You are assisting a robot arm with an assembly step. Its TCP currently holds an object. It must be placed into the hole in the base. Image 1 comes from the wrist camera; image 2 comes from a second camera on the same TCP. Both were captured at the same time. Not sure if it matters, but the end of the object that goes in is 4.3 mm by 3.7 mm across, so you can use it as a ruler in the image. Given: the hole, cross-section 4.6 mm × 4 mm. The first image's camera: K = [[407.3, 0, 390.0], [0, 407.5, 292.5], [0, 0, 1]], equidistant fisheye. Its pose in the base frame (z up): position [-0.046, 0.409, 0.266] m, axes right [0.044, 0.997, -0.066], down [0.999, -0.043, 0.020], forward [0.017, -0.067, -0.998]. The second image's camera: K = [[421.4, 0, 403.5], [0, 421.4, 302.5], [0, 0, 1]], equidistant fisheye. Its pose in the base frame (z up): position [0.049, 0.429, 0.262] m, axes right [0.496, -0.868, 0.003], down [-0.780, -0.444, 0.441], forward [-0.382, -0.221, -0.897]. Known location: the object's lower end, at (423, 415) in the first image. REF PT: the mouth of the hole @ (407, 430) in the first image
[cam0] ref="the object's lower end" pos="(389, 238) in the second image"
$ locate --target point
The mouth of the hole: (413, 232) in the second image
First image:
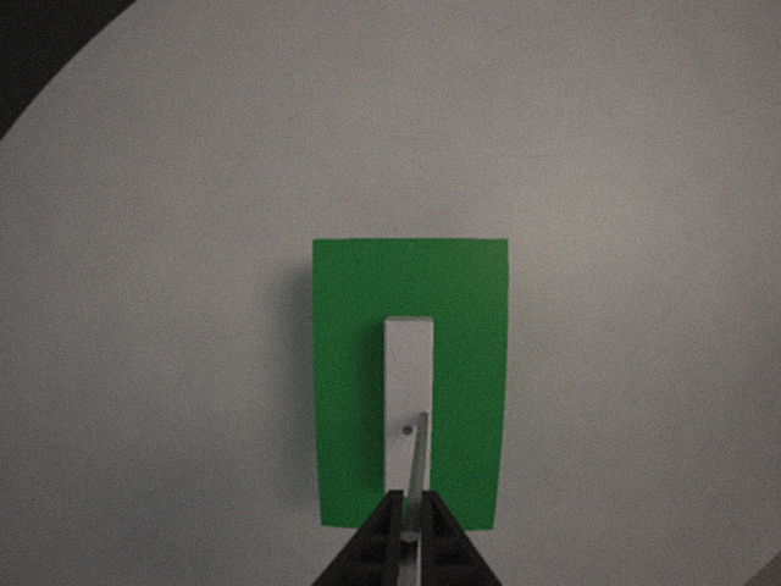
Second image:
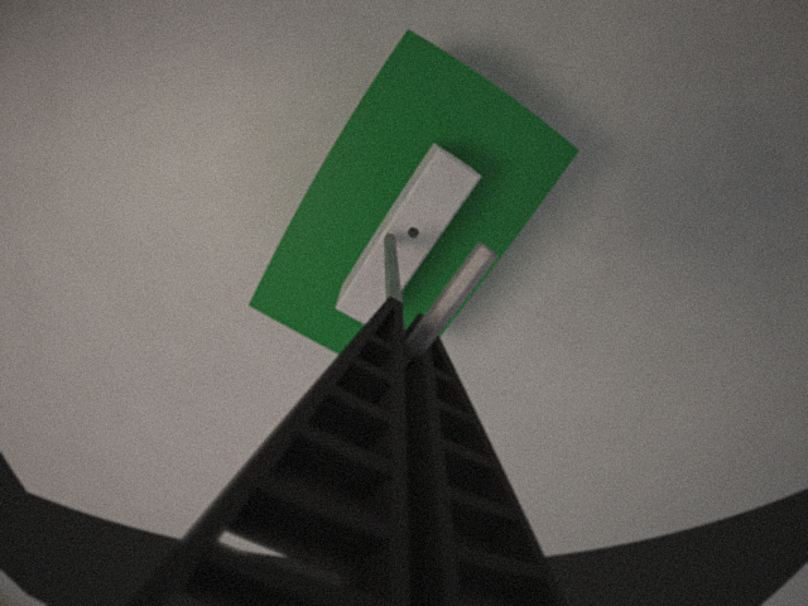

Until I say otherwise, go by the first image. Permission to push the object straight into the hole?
No. Tilt the object's tail end 3° right, pivoting on its leading end. Shift the object 6.4 mm left and 6.5 mm away from the camera. Then slide it straight in.
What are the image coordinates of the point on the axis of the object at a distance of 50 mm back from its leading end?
(417, 474)
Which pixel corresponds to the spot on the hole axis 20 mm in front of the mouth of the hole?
(405, 450)
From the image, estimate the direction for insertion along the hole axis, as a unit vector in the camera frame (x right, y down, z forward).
[0.07, -0.02, 1.00]
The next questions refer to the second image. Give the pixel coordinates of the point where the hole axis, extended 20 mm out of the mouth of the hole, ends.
(414, 249)
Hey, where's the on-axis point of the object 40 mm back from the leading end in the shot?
(392, 280)
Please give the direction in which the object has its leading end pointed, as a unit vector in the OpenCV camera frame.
[-0.05, -0.45, 0.89]
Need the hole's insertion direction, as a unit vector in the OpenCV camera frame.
[0.00, -0.44, 0.90]
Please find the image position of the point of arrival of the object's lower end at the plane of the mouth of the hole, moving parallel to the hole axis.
(389, 237)
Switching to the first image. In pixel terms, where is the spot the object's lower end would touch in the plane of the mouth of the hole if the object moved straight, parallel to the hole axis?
(423, 415)
